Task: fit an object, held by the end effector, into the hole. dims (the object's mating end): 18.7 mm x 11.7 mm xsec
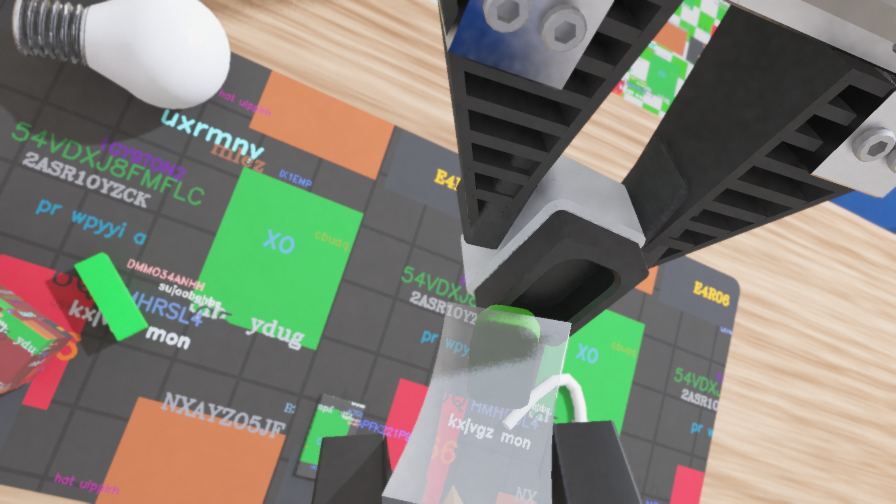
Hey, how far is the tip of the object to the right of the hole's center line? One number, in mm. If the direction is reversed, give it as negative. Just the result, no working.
-11.3
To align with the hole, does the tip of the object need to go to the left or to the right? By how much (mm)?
Right, 11.3 mm
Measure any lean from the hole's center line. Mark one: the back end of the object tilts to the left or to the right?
left
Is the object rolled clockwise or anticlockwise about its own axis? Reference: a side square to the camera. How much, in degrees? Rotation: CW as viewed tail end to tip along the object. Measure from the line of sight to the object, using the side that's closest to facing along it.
Anticlockwise, 3.4 degrees
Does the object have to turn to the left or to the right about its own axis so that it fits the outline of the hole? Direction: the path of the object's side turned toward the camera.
Right
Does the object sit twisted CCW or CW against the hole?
It sits twisted 31.6° CCW.
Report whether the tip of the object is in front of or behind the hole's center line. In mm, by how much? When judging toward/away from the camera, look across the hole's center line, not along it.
Behind, 1.4 mm
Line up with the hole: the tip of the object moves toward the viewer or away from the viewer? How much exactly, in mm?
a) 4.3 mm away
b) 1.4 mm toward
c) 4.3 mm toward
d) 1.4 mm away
b
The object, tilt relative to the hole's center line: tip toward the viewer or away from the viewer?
Away
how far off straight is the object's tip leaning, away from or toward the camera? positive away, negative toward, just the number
+15.0°
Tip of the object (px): (507, 336)
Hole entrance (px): (561, 299)
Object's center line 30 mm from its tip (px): (479, 473)
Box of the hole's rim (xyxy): [509, 262, 615, 332]
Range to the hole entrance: 11.9 cm
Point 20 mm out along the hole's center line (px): (583, 393)
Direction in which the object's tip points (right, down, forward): [0.22, -0.58, 0.78]
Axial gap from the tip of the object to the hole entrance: 5.1 mm
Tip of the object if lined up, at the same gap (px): (566, 321)
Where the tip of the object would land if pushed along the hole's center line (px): (504, 314)
